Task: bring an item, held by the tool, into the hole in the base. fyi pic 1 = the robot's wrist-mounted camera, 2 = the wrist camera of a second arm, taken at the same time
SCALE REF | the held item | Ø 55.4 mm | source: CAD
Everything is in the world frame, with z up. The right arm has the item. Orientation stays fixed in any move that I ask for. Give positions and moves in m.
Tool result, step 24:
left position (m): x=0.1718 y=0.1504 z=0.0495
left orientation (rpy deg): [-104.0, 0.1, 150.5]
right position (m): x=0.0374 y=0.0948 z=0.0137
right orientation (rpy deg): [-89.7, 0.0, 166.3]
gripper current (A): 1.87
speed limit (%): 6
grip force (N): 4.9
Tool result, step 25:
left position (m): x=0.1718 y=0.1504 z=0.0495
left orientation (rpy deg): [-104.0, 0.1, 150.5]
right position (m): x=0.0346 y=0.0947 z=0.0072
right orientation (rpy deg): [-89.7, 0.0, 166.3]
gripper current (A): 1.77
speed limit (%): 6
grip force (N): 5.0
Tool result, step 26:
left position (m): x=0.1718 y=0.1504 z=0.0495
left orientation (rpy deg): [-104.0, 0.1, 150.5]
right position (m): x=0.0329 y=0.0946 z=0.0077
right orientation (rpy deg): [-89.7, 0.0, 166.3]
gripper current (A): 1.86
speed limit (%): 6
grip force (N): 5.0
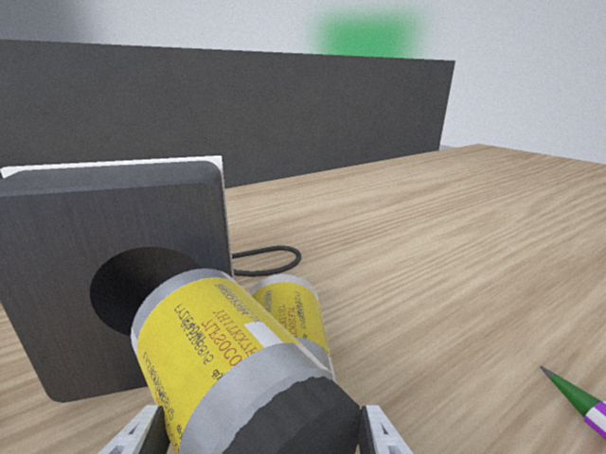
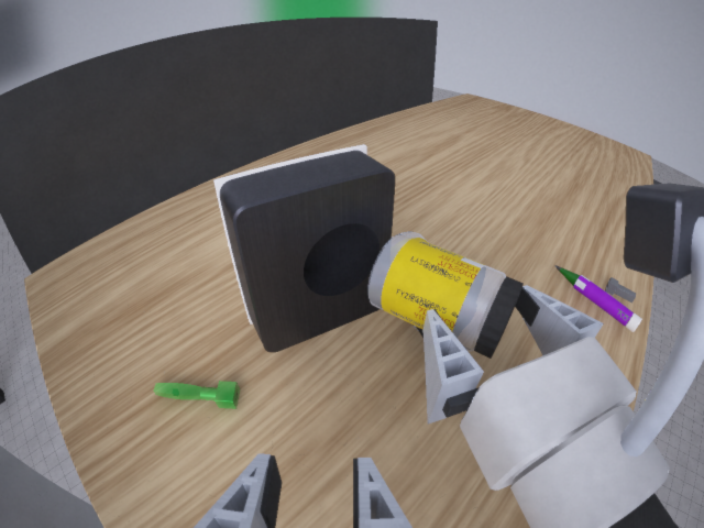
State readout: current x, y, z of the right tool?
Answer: x=0.0329 y=0.0946 z=0.0077
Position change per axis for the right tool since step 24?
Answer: x=-0.0045 y=-0.0002 z=-0.0060
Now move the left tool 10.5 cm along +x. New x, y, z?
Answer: x=0.2768 y=0.1504 z=0.0495
